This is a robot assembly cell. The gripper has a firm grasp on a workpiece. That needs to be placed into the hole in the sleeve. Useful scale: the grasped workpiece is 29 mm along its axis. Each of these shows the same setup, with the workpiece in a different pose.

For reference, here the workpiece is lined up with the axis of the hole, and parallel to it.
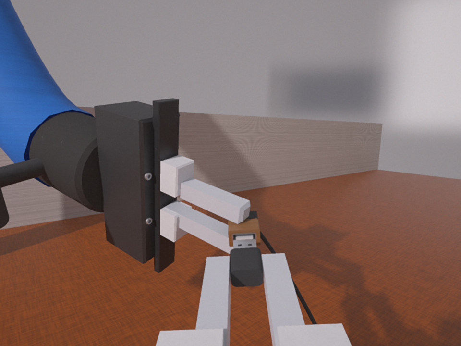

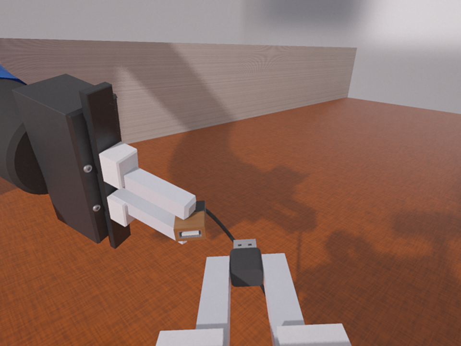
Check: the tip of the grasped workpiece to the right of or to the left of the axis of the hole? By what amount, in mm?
30.0 mm right
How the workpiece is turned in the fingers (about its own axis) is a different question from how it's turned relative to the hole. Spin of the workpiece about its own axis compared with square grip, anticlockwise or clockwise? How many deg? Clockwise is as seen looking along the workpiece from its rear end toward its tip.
0 degrees
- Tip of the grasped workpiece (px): (244, 242)
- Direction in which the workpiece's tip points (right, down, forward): [0.02, -0.31, 0.95]
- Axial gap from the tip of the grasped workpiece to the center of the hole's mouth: 10.7 mm

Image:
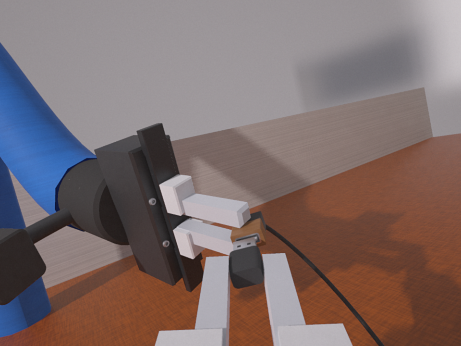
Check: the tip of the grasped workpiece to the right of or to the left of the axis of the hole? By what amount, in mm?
1.7 mm left
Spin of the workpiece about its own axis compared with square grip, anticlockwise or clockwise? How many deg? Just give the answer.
13 degrees anticlockwise
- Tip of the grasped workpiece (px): (244, 242)
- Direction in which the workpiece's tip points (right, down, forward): [0.02, -0.31, 0.95]
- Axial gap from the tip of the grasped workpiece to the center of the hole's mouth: 1.6 mm
